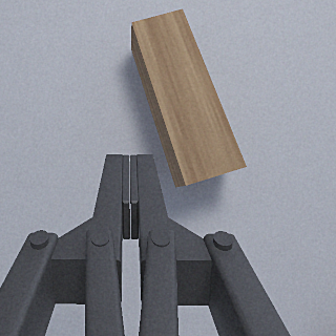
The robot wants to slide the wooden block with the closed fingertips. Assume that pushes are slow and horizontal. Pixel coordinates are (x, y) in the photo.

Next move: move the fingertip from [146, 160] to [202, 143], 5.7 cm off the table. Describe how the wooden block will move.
It slides, and turns counterclockwise by about 20° (seen from above).
